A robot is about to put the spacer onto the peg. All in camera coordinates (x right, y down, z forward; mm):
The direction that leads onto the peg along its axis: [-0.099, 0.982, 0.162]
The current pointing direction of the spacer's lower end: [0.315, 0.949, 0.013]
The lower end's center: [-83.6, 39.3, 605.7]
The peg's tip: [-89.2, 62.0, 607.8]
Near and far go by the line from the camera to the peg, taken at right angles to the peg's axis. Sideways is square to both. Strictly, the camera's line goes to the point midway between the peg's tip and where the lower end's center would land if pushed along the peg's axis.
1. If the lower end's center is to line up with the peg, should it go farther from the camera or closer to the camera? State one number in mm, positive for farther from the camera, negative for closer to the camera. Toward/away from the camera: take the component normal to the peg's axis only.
-1.2

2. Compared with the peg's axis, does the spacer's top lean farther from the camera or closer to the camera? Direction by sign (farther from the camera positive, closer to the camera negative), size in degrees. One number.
12

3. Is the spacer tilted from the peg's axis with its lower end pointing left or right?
right

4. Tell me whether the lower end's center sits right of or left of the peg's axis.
right
